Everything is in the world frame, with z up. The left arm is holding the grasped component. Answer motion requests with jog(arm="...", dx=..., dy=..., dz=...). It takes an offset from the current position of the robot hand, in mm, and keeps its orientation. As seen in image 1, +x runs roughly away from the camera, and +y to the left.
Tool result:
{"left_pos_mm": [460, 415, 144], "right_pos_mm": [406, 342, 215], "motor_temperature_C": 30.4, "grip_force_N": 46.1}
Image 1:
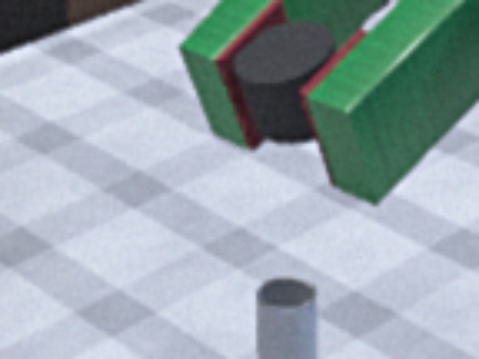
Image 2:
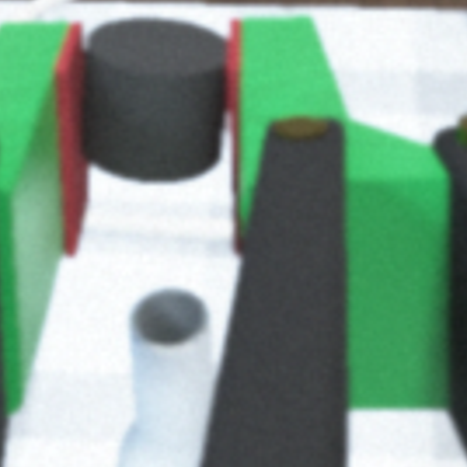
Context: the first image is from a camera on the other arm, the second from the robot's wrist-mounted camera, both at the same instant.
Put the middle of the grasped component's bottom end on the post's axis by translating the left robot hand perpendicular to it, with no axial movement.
jog(arm="left", dx=-3, dy=3, dz=0)
